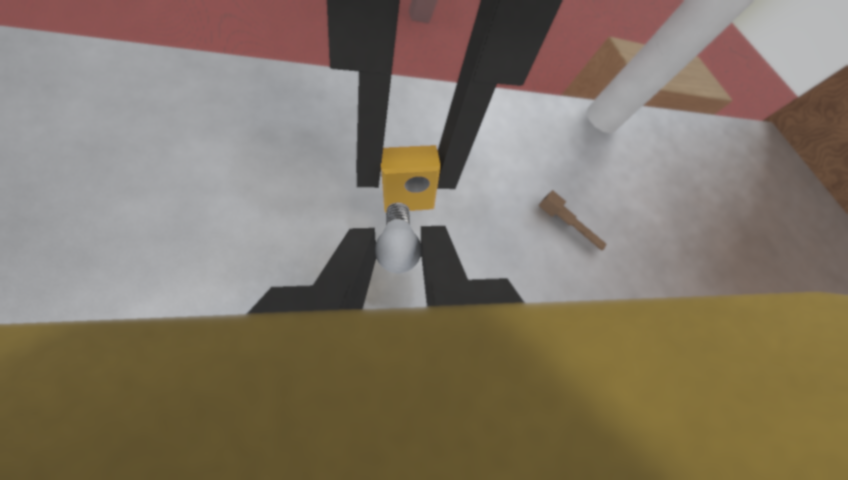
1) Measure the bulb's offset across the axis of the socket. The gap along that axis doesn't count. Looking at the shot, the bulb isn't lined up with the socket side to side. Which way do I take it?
Right
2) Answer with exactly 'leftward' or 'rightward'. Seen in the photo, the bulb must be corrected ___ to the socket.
rightward
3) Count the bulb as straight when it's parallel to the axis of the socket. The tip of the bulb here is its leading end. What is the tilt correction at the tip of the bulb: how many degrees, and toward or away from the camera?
10° toward the camera
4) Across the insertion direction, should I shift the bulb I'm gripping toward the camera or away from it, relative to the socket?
I should shift it toward the camera.
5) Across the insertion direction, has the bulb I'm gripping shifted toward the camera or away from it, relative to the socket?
It has shifted away from the camera.
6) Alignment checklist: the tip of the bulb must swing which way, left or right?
left
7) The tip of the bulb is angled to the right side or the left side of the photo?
It is angled to the right side.
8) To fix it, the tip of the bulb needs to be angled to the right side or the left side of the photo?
It needs to be angled to the left side.
